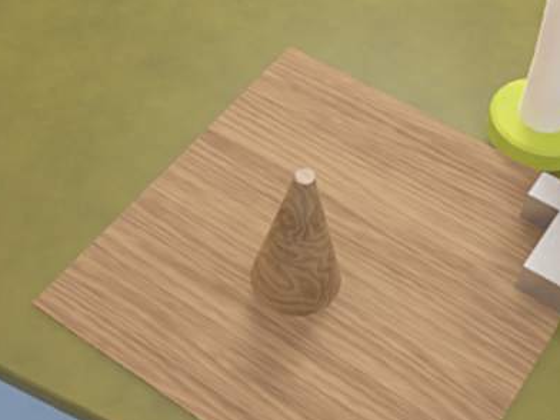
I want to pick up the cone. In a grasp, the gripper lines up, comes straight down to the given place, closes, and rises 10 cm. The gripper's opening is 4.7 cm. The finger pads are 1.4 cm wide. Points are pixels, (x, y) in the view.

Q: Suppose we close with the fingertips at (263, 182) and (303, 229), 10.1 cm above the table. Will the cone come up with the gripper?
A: No.
